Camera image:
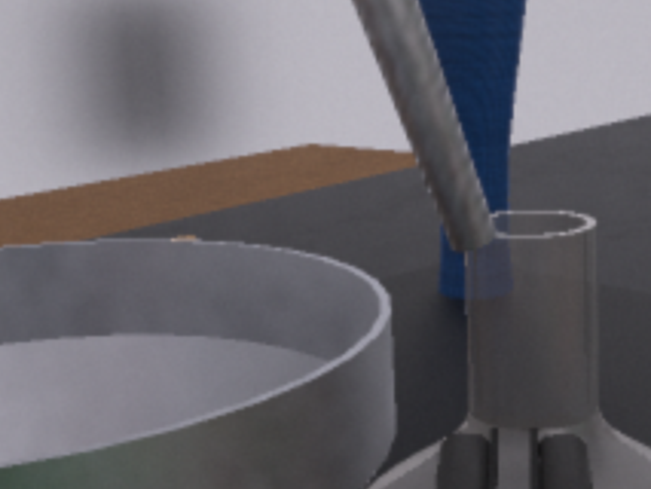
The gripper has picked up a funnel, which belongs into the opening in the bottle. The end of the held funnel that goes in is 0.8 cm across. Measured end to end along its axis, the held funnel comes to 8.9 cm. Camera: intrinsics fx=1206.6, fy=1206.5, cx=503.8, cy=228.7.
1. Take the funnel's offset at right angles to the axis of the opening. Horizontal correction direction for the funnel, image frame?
right
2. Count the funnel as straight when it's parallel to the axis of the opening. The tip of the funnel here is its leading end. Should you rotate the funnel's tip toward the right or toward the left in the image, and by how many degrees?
Toward the left, 17°
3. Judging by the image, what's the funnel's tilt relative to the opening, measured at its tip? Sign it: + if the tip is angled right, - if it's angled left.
17°
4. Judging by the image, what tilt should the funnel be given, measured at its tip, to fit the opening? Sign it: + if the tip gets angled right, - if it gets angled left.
-17°
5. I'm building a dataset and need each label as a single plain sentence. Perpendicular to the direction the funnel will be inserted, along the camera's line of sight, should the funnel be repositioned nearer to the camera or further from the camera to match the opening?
It should be repositioned further from the camera.
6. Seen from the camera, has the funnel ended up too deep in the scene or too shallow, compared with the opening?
Too shallow
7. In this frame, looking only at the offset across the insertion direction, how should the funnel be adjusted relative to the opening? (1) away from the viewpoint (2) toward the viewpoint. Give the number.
1
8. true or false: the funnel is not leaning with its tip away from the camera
false
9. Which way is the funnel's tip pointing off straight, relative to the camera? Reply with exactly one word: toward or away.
away
